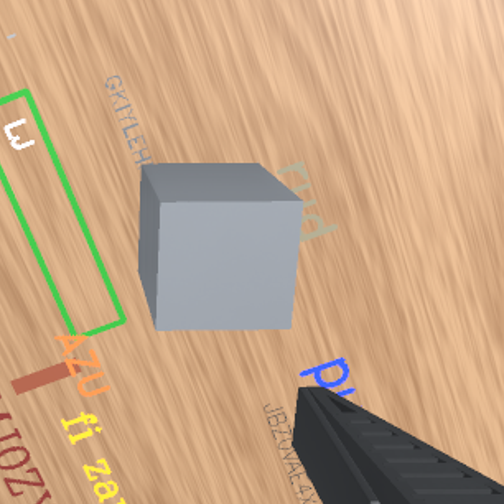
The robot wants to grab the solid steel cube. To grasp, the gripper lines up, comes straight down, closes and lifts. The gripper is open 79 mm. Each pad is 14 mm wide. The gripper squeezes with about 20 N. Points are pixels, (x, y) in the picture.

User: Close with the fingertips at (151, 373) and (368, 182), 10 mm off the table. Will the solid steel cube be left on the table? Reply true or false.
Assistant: true
